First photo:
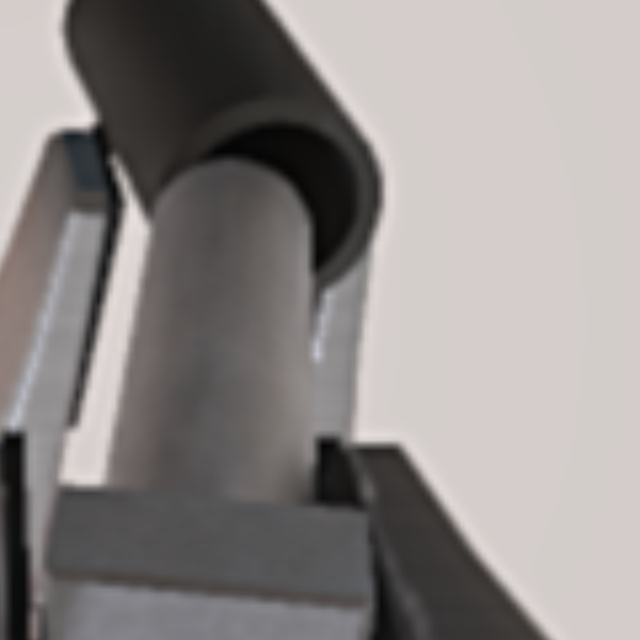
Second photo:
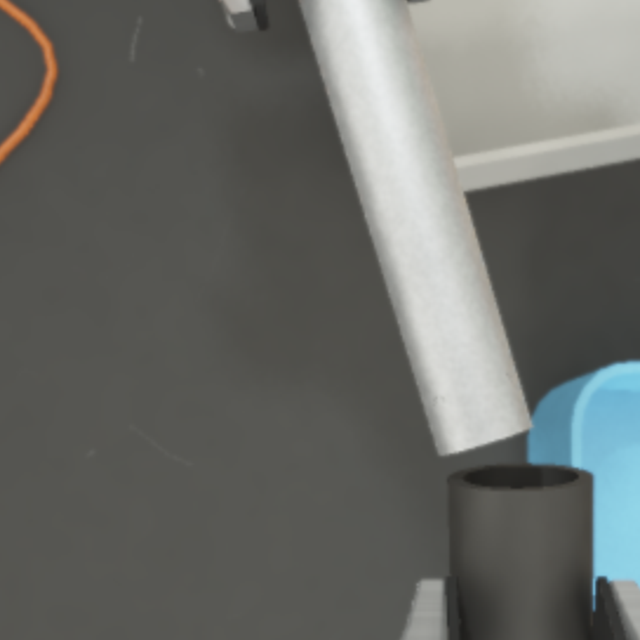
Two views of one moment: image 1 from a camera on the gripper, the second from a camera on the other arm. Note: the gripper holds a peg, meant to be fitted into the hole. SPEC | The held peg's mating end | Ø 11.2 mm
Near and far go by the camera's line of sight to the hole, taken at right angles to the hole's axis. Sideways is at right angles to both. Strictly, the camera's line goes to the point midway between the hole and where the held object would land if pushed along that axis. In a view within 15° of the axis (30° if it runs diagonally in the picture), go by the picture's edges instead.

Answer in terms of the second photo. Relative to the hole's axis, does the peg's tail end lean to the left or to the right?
Left
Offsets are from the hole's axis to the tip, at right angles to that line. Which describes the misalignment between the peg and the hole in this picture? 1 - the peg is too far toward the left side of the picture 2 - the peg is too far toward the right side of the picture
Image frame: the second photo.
1
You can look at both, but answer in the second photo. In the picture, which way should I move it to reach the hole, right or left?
right
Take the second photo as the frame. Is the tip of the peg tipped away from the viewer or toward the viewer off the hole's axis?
Toward
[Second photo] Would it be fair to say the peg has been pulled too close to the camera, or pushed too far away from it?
pulled
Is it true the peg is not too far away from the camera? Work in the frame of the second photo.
Yes
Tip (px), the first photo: [228, 238]
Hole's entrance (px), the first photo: [269, 207]
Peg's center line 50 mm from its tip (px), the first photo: [208, 517]
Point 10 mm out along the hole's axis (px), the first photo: [305, 267]
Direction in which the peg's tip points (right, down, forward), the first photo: [0.13, -0.32, 0.94]
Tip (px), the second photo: [485, 441]
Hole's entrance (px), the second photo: [520, 476]
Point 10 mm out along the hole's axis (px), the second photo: [519, 389]
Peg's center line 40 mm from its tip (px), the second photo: [380, 92]
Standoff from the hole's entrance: 4.3 mm
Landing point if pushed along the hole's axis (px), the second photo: [486, 478]
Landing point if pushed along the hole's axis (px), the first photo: [214, 212]
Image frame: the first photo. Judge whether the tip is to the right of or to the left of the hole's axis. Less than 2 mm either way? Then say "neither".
Left
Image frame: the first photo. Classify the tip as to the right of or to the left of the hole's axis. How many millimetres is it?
Left, 3.6 mm
